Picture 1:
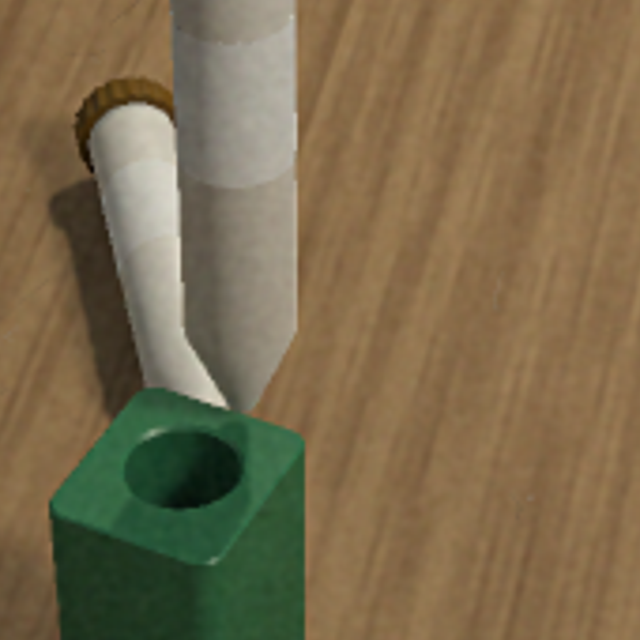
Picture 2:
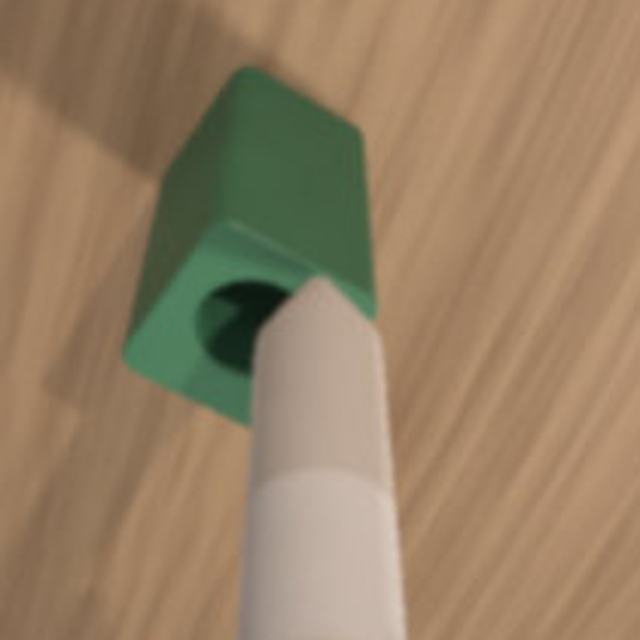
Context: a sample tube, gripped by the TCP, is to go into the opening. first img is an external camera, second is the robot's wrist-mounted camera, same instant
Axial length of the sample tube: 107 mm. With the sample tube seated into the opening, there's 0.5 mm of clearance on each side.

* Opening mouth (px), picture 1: [181, 466]
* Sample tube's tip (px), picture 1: [242, 404]
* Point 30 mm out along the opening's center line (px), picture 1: [175, 329]
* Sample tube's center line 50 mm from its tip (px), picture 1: [236, 166]
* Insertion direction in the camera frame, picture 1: [0.05, 0.66, 0.75]
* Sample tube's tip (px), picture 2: [318, 288]
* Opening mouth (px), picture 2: [251, 330]
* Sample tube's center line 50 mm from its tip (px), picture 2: [319, 505]
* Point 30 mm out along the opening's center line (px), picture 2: [242, 447]
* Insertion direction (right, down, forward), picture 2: [-0.04, -0.40, 0.92]
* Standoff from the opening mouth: 3.2 mm
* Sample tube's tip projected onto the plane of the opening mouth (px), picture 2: [318, 277]
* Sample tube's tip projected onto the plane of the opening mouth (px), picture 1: [242, 418]

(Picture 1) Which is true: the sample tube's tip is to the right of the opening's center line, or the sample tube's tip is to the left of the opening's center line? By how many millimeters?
Right, 10.7 mm

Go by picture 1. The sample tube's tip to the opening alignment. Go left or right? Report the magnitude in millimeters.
Left, 10.7 mm

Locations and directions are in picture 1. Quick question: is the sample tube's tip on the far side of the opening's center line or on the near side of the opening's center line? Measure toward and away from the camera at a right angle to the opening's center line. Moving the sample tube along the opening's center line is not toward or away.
Far side

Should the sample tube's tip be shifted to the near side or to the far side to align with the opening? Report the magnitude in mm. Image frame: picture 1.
Near side, 11.8 mm
